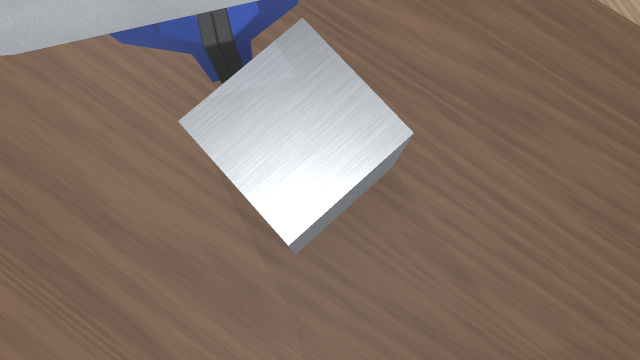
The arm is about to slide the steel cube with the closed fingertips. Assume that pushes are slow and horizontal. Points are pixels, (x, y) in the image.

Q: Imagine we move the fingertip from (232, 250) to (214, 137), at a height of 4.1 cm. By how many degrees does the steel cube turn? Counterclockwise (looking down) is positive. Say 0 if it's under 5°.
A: -22
